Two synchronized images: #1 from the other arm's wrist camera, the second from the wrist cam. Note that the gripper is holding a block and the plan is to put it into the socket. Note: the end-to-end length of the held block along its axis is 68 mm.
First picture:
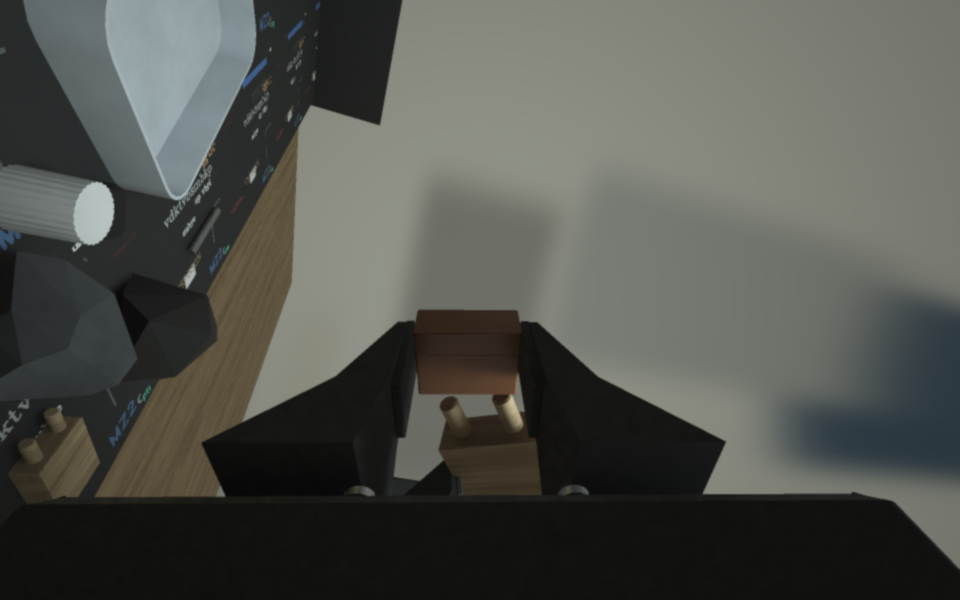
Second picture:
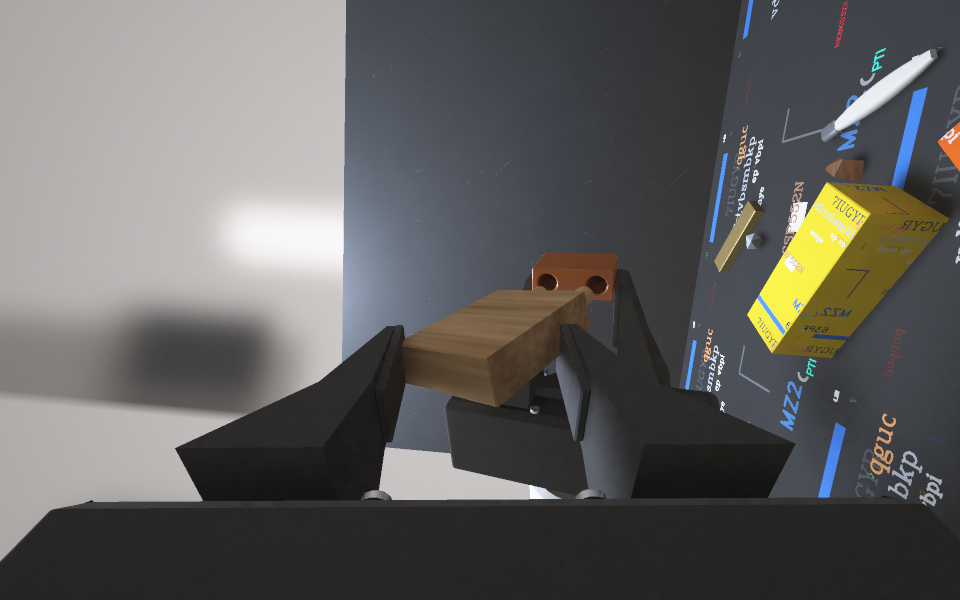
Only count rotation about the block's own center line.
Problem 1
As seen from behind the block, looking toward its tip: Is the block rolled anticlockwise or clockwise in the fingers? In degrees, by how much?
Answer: 14° anticlockwise
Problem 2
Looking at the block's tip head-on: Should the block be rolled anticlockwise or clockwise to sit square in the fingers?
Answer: Anticlockwise
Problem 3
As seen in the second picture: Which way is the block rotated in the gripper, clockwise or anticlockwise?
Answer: Anticlockwise
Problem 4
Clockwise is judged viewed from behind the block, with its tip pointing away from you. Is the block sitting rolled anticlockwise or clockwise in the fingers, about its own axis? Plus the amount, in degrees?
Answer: 14° anticlockwise
